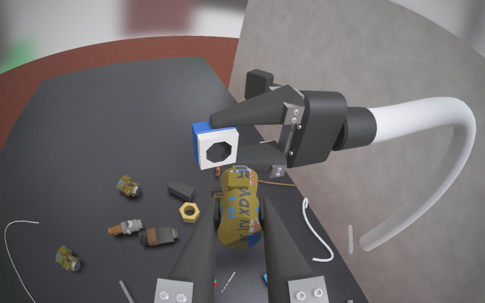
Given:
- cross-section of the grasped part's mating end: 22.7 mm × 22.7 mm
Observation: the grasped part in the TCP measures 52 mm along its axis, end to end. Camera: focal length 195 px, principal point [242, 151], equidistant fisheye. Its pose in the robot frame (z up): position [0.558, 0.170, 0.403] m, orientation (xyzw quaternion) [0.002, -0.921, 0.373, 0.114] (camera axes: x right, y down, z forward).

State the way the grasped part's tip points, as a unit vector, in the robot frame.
[-0.08, -0.99, -0.11]
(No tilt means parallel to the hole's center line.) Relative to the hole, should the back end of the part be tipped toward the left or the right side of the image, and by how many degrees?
Toward the right side, 19 degrees
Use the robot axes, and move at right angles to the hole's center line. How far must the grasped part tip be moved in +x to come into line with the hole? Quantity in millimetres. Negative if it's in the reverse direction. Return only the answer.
7
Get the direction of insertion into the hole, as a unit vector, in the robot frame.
[0.30, -0.95, -0.11]
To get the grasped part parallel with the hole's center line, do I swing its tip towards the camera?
yes
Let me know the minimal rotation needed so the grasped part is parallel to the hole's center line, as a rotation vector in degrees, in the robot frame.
[0, -2, 22]
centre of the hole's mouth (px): [219, 152]
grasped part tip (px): [239, 175]
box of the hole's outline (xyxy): [206, 141, 231, 162]
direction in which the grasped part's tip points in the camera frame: [-0.02, -0.63, 0.77]
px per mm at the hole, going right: 1.1
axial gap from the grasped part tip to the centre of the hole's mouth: 30 mm
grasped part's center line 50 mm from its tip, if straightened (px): [268, 229]
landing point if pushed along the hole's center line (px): [226, 151]
